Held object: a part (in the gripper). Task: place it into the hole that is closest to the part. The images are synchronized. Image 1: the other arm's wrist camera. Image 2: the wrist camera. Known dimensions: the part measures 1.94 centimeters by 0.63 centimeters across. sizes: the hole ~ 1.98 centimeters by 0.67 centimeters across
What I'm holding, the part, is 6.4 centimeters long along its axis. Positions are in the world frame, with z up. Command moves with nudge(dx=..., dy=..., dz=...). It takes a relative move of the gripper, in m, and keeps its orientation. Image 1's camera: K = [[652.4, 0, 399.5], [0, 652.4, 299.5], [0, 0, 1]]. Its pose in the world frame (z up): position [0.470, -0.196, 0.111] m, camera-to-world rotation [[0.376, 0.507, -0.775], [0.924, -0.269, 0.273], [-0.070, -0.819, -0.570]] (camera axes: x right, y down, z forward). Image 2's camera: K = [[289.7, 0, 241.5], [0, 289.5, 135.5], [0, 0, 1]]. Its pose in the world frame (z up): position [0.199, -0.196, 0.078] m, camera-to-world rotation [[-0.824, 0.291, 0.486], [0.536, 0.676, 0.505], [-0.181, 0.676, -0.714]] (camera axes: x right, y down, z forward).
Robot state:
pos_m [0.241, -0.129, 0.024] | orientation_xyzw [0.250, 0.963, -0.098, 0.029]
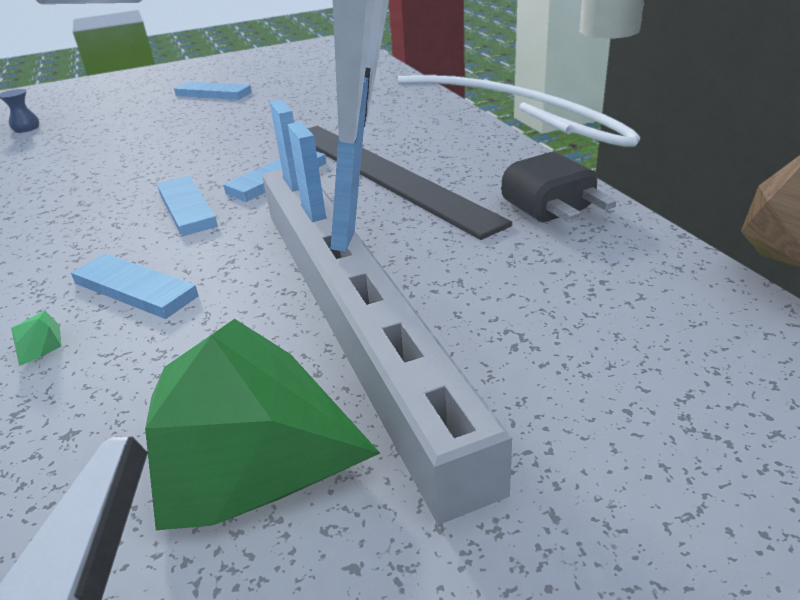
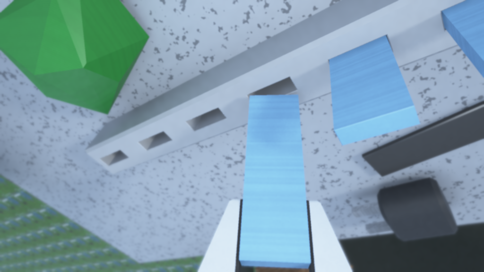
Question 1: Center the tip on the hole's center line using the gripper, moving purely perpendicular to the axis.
nudge(dx=0.000, dy=-0.003, dz=0.000)
